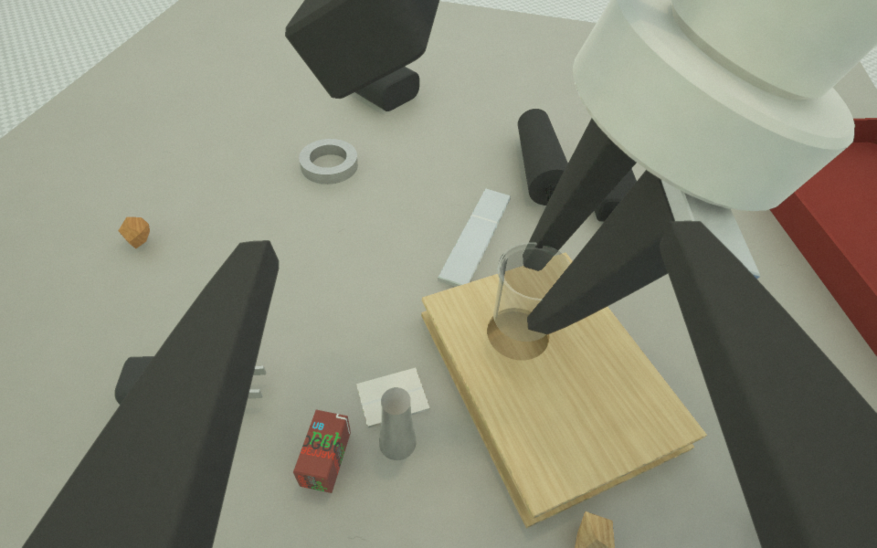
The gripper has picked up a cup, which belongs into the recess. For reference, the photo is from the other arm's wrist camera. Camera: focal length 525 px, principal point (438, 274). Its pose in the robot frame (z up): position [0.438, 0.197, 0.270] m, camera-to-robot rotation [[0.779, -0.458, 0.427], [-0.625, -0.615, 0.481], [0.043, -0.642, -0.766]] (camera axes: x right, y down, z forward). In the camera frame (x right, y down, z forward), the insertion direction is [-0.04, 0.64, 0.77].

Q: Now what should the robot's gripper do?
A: It's lined up and straight, so guide it straight in.
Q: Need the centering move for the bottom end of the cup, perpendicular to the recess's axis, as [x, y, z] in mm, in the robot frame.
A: [0.0, 0.0, 0.0]
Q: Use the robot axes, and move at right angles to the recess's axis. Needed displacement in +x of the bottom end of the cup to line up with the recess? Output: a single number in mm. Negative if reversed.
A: 0.0
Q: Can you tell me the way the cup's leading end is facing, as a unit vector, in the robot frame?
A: [0.00, 0.00, -1.00]
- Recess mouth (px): (518, 333)
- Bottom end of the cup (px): (522, 316)
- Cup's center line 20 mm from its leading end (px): (529, 292)
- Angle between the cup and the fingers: 17.8 degrees
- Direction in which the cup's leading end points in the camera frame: [-0.04, 0.64, 0.77]
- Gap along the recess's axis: 15.1 mm
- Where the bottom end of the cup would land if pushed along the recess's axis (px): (518, 333)
